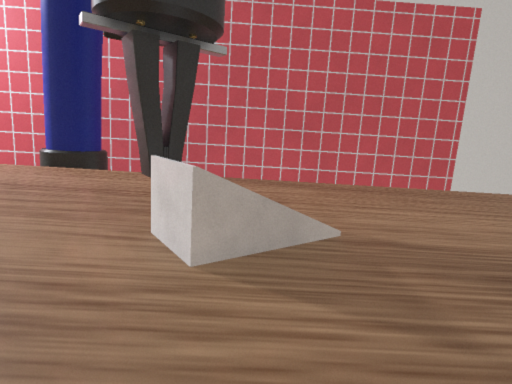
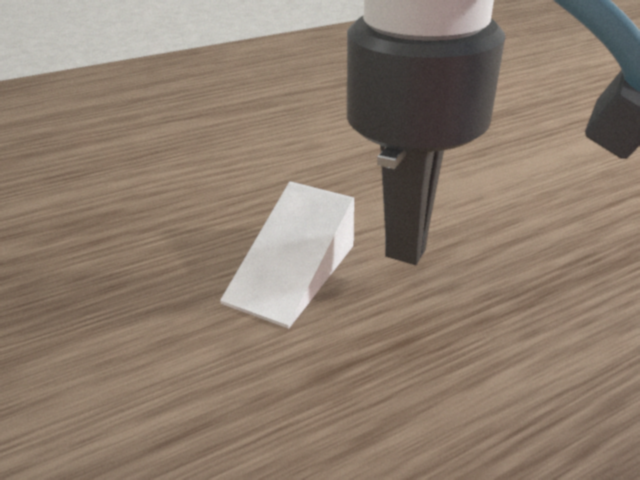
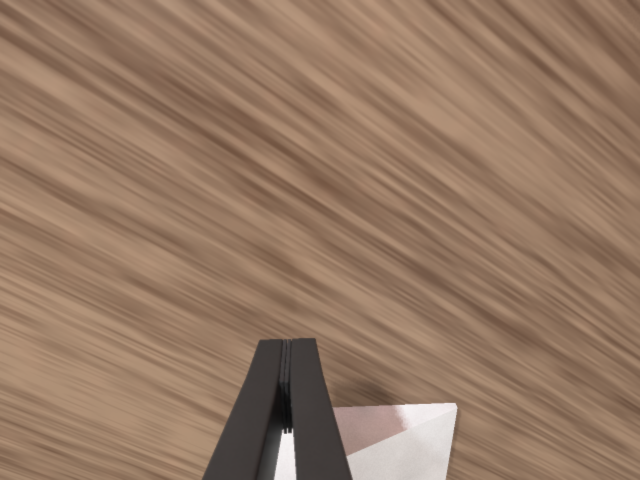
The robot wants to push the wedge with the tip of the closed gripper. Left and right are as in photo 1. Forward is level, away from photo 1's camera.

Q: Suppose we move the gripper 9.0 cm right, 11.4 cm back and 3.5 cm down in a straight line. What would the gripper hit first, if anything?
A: The wedge
